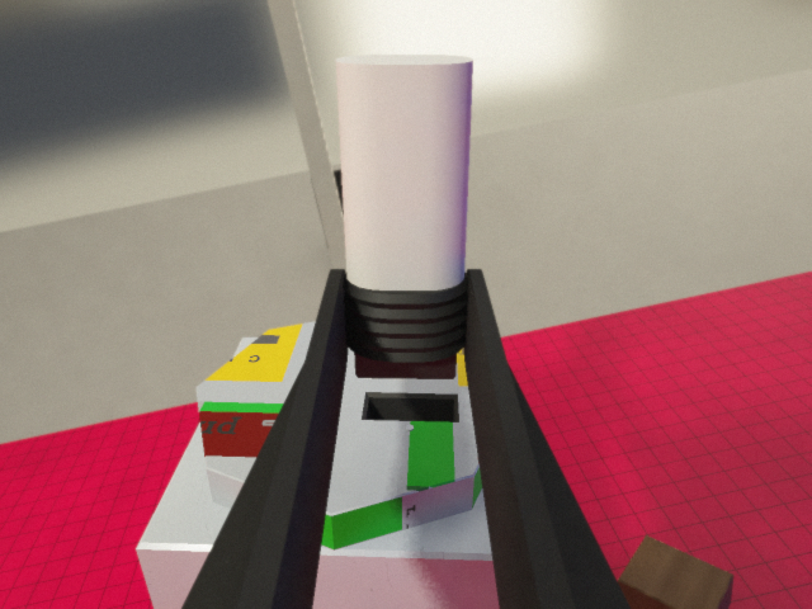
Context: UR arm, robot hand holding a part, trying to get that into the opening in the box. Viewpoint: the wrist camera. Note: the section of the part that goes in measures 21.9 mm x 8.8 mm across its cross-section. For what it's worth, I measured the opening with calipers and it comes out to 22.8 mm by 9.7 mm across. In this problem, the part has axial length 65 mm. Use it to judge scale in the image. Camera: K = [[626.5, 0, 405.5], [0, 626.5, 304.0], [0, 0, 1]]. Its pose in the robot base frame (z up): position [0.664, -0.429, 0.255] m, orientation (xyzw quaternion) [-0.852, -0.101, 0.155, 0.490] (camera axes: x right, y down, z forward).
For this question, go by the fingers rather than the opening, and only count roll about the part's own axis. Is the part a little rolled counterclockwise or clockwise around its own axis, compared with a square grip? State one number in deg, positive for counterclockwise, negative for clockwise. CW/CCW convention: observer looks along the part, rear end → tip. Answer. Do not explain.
-2

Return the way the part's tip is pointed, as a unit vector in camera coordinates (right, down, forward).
[0.00, 0.89, 0.45]

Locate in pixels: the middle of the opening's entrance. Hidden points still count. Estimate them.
(410, 406)

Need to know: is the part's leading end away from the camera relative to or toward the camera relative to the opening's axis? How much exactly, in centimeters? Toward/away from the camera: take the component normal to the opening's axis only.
Toward, 1.4 cm

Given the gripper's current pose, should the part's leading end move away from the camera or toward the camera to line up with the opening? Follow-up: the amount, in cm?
Away, 1.4 cm

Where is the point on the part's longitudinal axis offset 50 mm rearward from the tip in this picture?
(405, 144)

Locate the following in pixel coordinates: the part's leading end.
(406, 368)

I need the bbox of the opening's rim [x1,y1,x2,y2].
[365, 394, 455, 419]

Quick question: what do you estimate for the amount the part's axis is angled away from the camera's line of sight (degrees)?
57°

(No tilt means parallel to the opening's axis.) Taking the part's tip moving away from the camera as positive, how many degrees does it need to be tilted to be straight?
2°

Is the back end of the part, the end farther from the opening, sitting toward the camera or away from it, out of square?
Away from it

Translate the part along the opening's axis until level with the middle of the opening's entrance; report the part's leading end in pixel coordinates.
(406, 442)

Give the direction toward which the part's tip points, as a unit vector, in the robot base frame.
[-0.14, -0.08, -0.99]

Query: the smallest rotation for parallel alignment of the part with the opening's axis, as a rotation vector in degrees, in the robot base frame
[2, 1, 0]

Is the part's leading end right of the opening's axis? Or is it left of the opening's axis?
Left

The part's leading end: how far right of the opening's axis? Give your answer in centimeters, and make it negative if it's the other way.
-0.1

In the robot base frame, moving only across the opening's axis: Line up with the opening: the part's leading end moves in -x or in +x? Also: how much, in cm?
-x, 0.3 cm

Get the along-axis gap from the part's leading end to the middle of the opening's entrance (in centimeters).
2.2 cm

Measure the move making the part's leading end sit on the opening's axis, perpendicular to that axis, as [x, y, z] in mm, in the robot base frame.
[-3.3, 13.3, -0.1]
